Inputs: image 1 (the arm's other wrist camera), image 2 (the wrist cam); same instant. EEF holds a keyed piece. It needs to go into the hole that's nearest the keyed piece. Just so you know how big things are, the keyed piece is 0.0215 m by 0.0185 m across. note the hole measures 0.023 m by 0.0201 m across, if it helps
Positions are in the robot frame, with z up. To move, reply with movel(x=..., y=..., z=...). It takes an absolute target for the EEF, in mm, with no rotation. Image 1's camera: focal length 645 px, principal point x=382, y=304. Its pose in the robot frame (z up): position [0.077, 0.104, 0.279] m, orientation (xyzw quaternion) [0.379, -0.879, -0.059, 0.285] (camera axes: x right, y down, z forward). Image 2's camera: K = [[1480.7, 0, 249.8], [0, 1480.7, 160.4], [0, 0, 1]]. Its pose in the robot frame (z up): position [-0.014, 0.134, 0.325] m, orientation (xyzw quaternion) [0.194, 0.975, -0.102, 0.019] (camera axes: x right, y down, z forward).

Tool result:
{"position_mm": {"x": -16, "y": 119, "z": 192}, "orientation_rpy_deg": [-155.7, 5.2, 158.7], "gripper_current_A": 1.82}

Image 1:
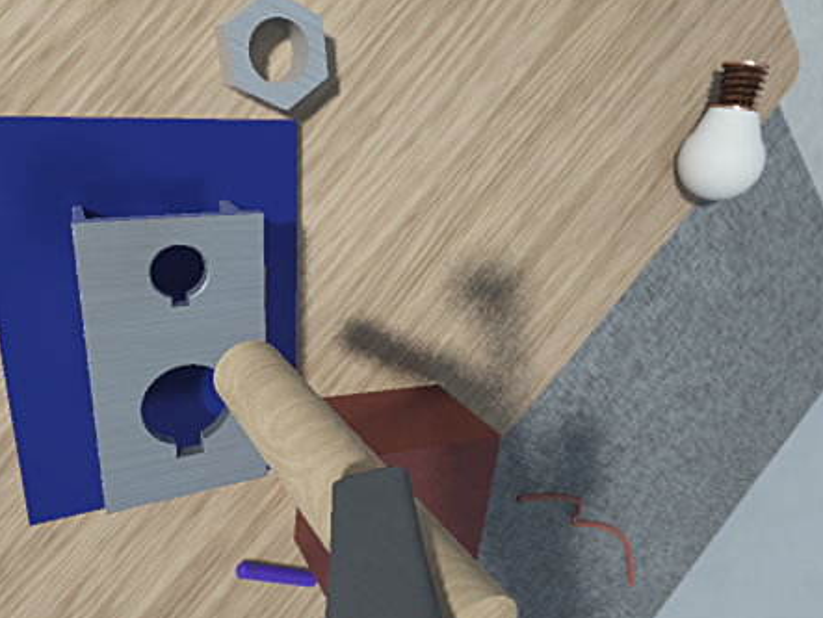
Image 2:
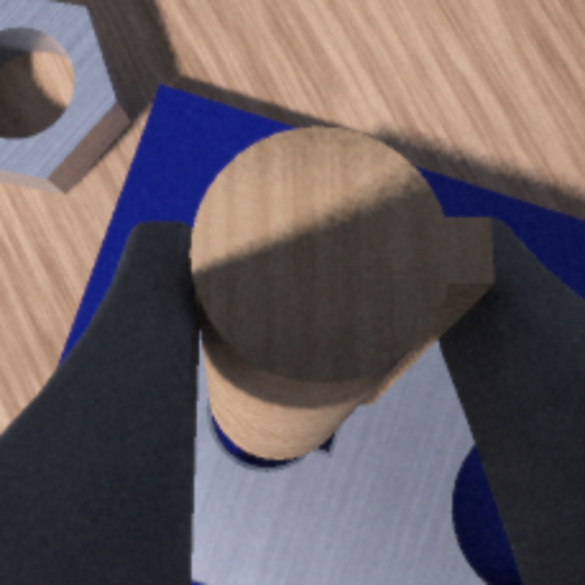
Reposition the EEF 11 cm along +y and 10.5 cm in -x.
movel(x=-121, y=229, z=192)
